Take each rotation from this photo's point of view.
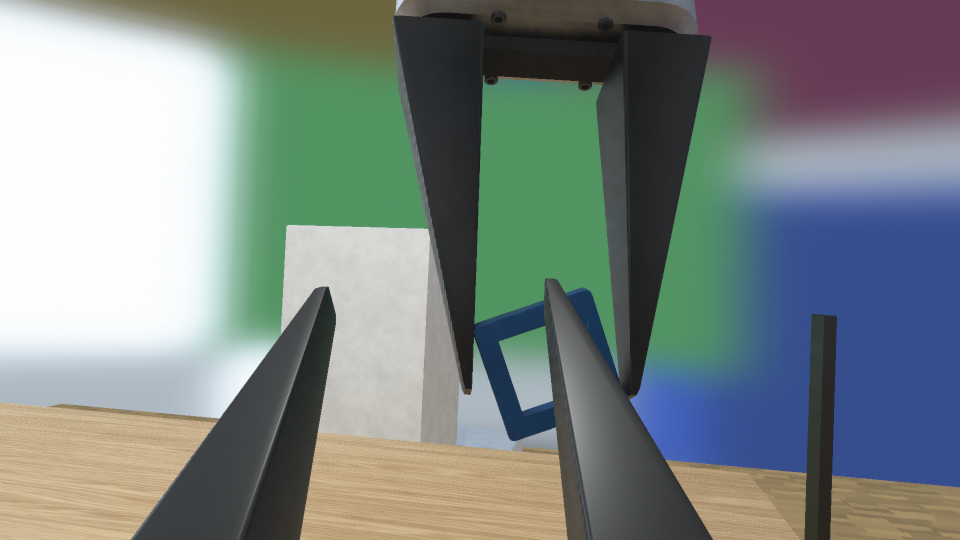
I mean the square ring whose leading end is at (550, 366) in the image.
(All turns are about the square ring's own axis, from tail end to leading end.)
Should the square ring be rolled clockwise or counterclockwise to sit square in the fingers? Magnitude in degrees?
Clockwise, 21°
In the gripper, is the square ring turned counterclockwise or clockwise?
Counterclockwise
